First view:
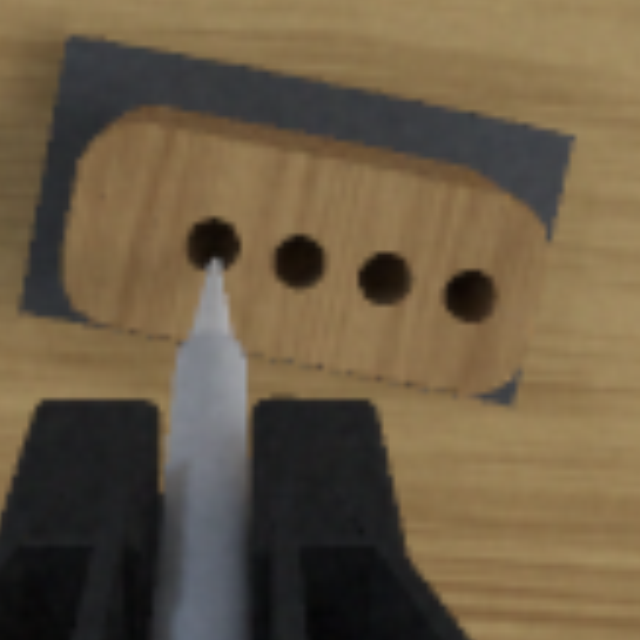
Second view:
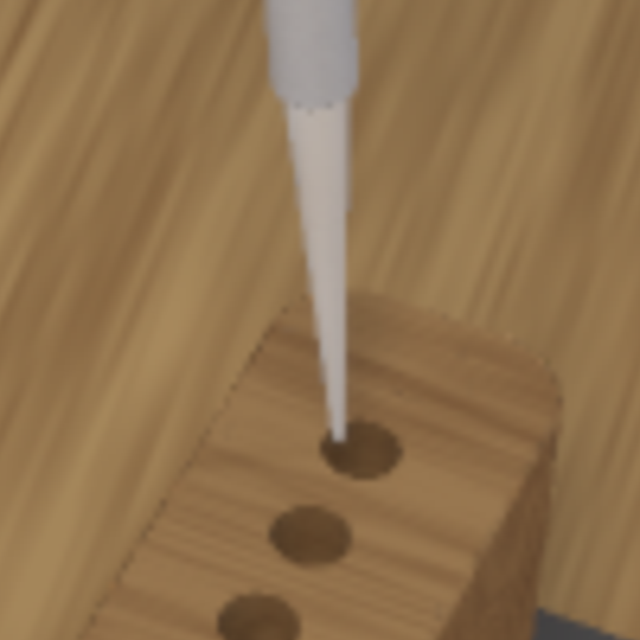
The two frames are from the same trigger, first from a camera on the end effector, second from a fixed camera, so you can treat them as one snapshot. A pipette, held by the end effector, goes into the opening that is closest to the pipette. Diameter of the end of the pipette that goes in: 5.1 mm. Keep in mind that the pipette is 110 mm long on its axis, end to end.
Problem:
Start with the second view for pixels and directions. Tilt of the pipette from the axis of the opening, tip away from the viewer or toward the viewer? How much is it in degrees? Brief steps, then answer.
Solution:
Tip at (338, 436)
30 mm back along its center line: (320, 164)
If it were straight, that would be at (364, 170)
The difference has a component of 2.8 px away from the viewer
At about 8.88 px/mm, that's 2.8 / 8.88 = 0.3 mm
Its back end leans asin(0.3 / 30) = 1° that way, so its tip points toward the viewer
Answer: toward, 1°
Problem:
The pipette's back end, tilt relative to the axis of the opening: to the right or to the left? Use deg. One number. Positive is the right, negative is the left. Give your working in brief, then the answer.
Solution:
Tip at (338, 436)
30 mm back along its center line: (320, 164)
If it were straight, that would be at (364, 170)
The difference has a component of 44.3 px to the left
At about 12.83 px/mm, that's 44.3 / 12.83 = 3.5 mm
Its back end leans asin(3.5 / 30) = 7° that way, so its tip points to the right
Answer: -7
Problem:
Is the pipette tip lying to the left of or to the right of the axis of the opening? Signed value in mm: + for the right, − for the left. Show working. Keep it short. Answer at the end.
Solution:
Tip at (338, 436), opening at (361, 449)
Gap along the axis ≈ 1.3 mm
Pushed straight in, it lands at (337, 447)
Its miss has a component of 24.0 px to the left
Scale that way ≈ 12.34 px/mm
Offset = 24.0 / 12.34 = 1.9 mm
Answer: -1.9
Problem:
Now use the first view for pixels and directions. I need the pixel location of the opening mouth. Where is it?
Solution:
(212, 245)
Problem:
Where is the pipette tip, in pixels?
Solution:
(214, 262)
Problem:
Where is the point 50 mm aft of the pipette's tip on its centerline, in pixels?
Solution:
(209, 401)
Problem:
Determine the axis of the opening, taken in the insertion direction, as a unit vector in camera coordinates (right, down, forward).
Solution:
[0.00, -0.30, 0.95]
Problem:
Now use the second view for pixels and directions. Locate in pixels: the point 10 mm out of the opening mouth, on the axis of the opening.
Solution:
(370, 363)
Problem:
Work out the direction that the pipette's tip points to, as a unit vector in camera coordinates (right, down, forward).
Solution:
[0.08, 0.76, 0.64]
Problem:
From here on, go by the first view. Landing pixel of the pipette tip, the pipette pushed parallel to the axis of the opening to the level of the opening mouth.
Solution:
(214, 261)
